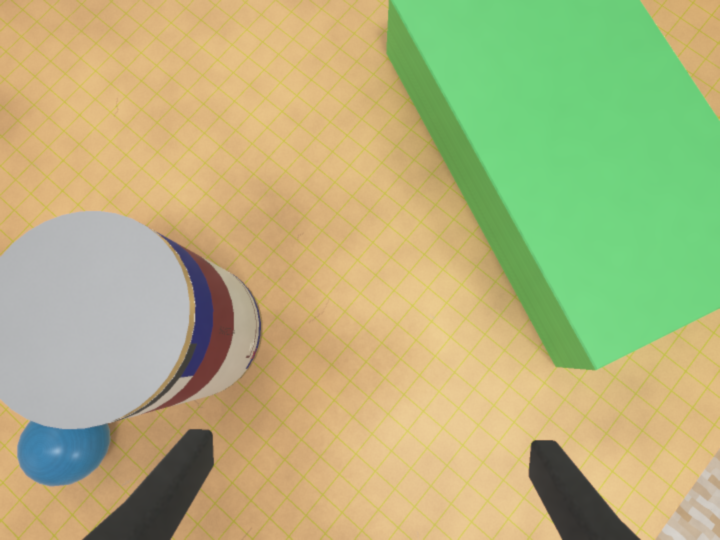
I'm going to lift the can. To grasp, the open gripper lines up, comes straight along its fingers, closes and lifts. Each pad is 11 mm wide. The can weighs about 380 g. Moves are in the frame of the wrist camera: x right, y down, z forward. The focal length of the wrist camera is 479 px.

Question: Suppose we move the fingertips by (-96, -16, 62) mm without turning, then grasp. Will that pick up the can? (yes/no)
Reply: yes

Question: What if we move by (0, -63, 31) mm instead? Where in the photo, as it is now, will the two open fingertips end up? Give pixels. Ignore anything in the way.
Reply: (243, 213) and (494, 217)

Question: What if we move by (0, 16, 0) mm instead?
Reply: (213, 512) and (529, 523)
